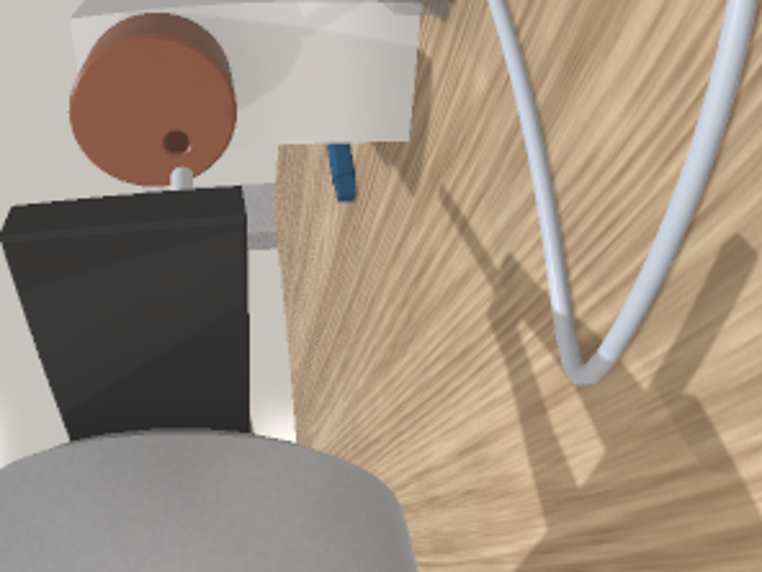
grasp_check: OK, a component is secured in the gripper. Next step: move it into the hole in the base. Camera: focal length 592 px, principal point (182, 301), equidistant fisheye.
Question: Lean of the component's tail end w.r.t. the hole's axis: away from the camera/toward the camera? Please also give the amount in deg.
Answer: Can't tell exactly from this view: somewhere between 22° toward and 6° away. A closer look or another angle would help.
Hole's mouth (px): (176, 143)
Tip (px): (182, 176)
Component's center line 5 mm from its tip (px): (182, 184)
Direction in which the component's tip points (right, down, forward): [-0.01, -0.65, 0.76]
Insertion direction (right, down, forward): [0.01, -0.65, 0.76]
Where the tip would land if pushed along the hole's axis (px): (183, 147)
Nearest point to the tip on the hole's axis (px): (175, 171)
